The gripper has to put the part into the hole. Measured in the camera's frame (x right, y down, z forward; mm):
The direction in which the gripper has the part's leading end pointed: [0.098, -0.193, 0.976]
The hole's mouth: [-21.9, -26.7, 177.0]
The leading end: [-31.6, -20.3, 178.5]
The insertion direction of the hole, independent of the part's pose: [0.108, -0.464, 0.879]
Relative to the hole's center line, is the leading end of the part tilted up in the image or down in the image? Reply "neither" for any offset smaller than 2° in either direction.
down

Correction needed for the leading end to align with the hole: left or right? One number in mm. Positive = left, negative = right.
-9

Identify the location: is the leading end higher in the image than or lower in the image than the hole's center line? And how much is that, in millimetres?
lower, 6 mm
